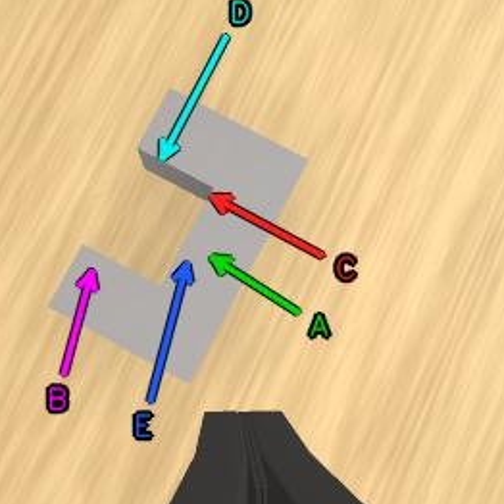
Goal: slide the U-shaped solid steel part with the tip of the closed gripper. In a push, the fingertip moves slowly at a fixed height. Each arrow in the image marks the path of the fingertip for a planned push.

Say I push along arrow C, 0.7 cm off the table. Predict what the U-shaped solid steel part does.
It slides, and turns counterclockwise by about 30° (seen from above).
